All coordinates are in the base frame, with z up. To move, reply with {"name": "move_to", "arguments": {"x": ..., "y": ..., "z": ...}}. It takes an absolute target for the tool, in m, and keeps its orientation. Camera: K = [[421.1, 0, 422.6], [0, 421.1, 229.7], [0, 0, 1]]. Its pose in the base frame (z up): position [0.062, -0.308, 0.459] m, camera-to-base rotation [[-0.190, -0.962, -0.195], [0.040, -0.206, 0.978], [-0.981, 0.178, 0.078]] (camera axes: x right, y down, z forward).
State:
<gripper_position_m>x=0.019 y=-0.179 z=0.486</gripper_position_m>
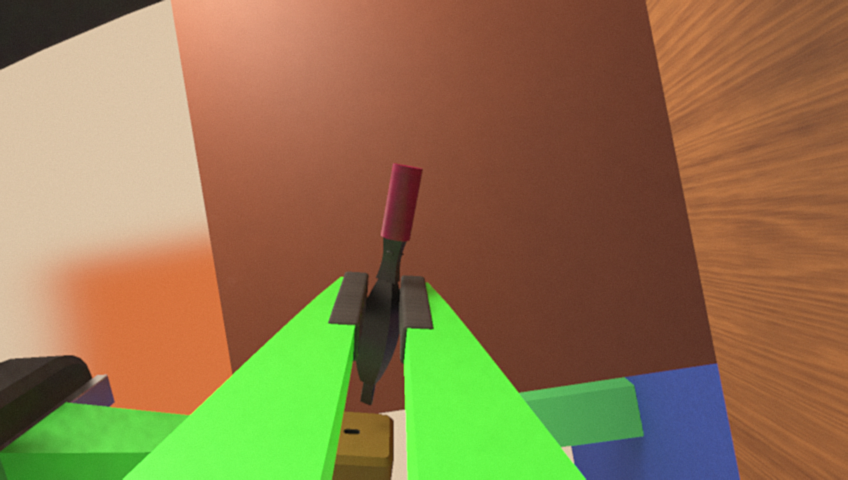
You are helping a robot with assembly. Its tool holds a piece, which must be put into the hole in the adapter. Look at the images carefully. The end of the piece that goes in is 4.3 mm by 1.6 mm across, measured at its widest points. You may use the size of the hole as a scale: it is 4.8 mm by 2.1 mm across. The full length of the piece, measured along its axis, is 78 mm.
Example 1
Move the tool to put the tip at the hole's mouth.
{"name": "move_to", "arguments": {"x": 0.013, "y": -0.184, "z": 0.491}}
